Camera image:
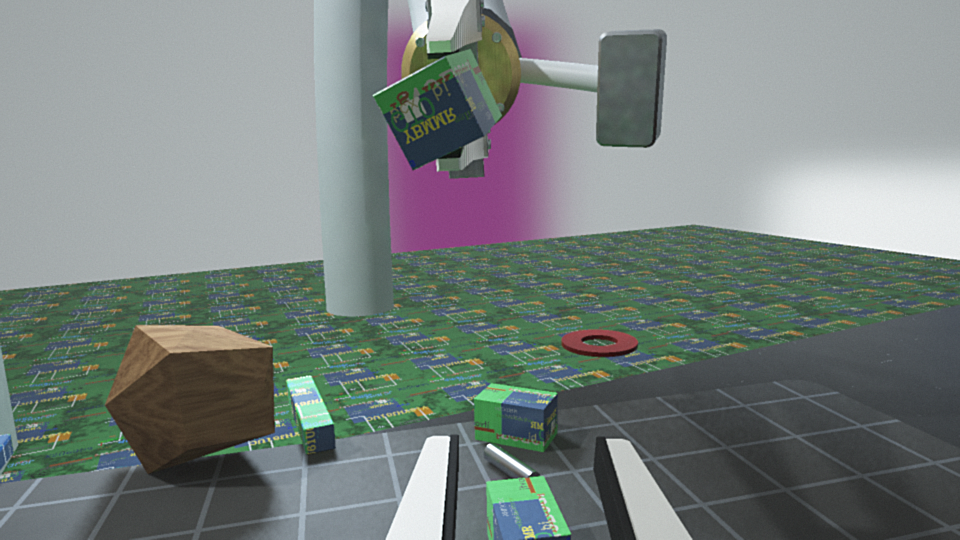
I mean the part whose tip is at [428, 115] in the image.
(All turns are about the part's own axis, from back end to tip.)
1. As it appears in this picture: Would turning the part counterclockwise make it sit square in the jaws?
No
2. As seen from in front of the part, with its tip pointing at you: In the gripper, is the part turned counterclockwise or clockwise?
Counterclockwise
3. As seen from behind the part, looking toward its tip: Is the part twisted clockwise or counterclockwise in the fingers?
Clockwise
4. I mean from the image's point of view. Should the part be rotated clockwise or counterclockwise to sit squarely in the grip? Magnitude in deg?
Clockwise, 24 deg
